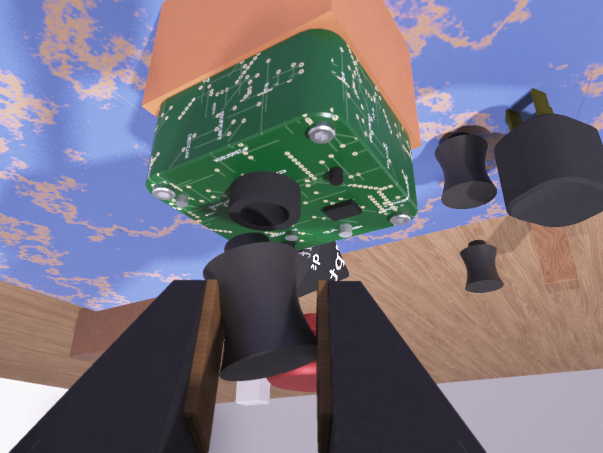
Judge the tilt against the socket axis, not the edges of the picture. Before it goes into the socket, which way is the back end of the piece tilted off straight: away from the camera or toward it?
The back end is tilted 2.8° toward the camera.

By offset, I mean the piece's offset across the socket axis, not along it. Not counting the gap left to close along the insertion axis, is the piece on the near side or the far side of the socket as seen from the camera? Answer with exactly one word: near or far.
near

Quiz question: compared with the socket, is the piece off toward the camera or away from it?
Toward it

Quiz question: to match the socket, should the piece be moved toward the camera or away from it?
Away from it

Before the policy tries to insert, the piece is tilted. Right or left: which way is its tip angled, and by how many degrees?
Left, 14.2 degrees

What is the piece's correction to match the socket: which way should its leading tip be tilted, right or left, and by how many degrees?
Right, 14.2 degrees

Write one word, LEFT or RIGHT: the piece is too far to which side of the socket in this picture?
LEFT

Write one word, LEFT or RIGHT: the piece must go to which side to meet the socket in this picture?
RIGHT

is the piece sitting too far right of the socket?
no
